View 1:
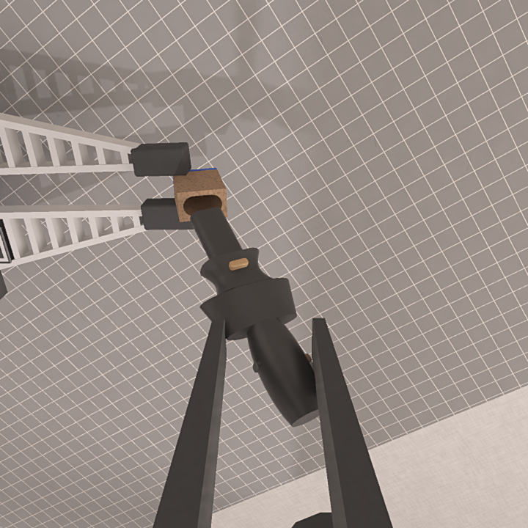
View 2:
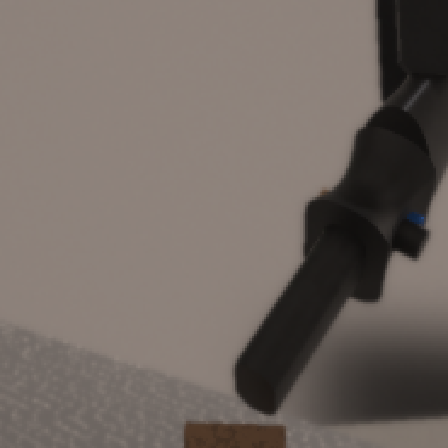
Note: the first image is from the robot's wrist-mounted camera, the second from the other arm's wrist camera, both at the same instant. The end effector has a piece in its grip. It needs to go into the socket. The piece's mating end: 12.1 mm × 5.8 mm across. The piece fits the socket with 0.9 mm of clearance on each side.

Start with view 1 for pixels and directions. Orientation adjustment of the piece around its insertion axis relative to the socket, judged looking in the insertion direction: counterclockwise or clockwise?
counterclockwise
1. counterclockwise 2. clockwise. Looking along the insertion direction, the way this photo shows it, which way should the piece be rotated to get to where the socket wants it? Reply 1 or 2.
1
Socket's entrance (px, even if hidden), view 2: (238, 430)
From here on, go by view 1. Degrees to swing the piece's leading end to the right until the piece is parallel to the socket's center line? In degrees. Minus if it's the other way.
+7
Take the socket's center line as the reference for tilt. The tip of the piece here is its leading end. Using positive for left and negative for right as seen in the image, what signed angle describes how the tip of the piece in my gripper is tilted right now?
7°
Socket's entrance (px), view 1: (202, 205)
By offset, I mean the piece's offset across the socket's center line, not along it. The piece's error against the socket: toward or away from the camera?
Away
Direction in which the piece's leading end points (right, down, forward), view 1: [-0.42, -0.78, 0.45]
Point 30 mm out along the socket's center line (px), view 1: (214, 240)
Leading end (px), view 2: (254, 391)
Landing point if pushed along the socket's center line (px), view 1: (204, 209)
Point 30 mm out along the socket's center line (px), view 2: (248, 180)
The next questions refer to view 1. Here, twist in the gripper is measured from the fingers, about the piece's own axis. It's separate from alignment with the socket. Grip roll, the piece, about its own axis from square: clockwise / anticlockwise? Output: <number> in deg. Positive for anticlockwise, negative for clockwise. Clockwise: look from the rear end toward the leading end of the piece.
-15
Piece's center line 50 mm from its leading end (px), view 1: (266, 335)
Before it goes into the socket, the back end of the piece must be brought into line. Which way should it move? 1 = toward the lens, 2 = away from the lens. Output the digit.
1
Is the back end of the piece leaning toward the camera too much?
No
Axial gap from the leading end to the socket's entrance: 4.5 mm
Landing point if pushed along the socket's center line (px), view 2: (252, 431)
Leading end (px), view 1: (205, 214)
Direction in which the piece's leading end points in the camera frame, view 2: [-0.53, 0.69, -0.49]
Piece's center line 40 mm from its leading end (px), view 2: (411, 150)
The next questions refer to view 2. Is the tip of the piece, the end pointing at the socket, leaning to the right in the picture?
No
